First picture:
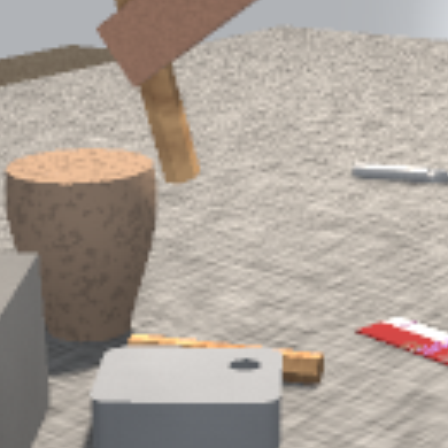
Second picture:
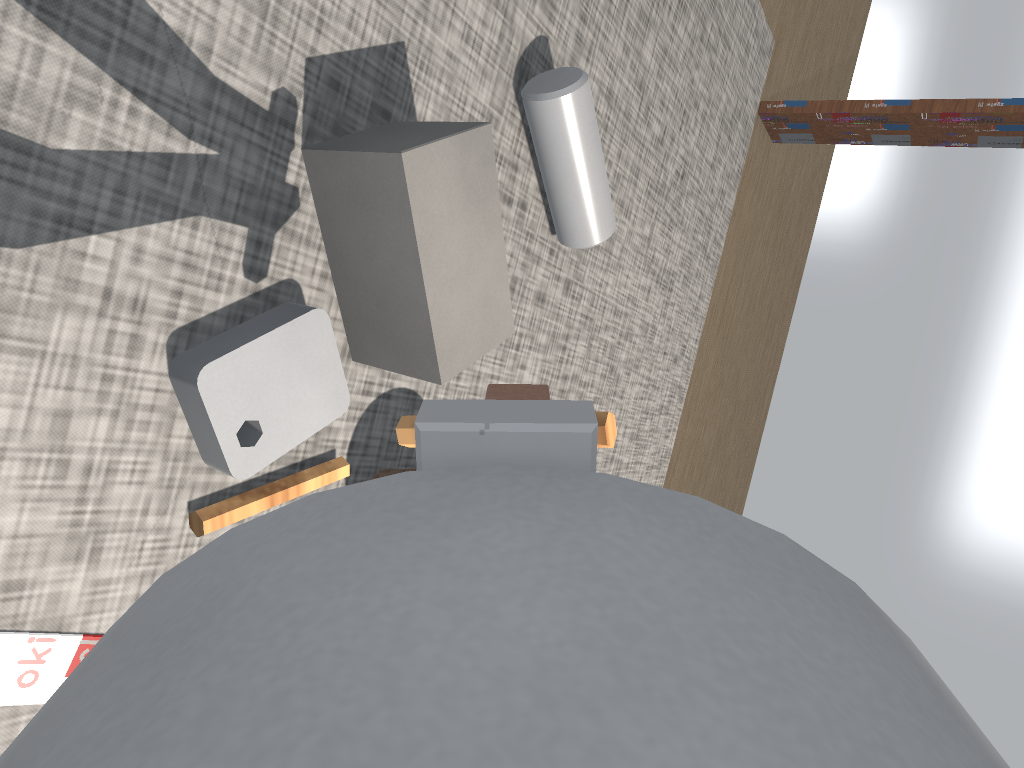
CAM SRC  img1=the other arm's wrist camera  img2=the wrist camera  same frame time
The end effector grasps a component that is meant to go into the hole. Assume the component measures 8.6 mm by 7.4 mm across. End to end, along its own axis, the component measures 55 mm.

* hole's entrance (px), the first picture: (245,364)
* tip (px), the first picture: (182,176)
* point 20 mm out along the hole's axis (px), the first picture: (245,288)
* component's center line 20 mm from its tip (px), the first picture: (160,92)
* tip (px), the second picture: (405,431)
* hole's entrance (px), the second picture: (249,433)
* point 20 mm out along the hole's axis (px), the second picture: (295,451)
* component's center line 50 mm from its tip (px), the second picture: (588,429)
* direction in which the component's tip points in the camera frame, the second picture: [-0.90, 0.04, 0.44]
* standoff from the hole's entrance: 48.9 mm
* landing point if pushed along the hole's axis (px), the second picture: (283,391)
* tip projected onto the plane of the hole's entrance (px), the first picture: (187,373)

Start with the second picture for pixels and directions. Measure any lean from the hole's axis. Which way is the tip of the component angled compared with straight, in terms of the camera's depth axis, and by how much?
Toward the camera, 2°

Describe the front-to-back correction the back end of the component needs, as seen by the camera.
Leaning toward the camera

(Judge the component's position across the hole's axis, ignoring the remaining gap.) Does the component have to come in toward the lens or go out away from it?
in

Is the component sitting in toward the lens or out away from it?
out

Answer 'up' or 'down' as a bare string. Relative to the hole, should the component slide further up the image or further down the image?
down

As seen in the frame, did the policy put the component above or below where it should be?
Above

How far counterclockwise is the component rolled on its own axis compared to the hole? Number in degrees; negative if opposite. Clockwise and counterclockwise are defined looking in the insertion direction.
-12

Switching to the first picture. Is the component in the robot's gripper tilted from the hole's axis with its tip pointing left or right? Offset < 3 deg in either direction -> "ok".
right

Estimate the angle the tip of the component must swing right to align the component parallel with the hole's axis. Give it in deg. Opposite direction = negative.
-13

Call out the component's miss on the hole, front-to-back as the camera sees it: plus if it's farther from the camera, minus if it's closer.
-5.5 mm
